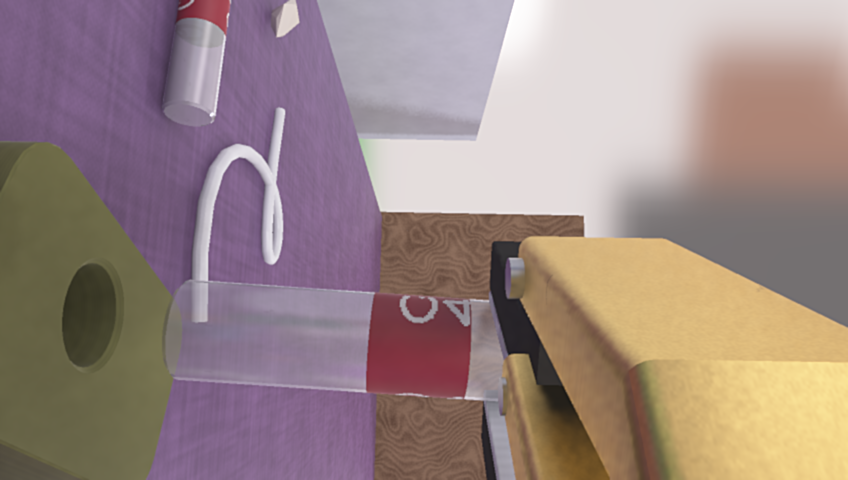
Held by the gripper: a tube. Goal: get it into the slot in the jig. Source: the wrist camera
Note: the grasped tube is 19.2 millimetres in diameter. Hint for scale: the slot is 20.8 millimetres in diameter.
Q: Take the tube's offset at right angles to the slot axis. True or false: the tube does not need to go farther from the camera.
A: False
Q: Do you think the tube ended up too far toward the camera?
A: Yes
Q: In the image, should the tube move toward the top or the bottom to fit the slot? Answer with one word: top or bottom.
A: top
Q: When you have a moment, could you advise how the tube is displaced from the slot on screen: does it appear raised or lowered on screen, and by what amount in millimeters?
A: Lowered, 2.4 mm
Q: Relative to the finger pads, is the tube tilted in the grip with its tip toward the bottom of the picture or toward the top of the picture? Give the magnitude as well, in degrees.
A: Up, 3°
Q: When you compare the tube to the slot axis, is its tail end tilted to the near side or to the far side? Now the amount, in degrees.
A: Far side, 1°
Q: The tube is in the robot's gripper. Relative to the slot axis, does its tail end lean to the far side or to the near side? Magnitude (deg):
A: Far side, 1°
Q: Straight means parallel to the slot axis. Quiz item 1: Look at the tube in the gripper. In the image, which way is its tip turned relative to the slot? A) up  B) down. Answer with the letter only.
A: A
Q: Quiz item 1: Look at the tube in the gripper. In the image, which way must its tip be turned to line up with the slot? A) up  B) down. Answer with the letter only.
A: B
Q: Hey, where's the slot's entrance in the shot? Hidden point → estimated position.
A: (96, 314)
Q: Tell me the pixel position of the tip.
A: (180, 328)
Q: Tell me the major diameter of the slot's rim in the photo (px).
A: 104 px
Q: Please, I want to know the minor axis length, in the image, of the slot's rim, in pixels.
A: 55 px
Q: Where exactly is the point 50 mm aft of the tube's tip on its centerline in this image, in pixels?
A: (438, 346)
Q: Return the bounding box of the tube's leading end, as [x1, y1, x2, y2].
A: [162, 284, 196, 374]
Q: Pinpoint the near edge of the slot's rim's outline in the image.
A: (66, 313)
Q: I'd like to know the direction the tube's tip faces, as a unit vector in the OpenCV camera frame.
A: [-1.00, -0.07, -0.02]
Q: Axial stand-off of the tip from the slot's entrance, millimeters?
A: 19.0 mm
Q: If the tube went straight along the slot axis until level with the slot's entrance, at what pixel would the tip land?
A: (82, 327)
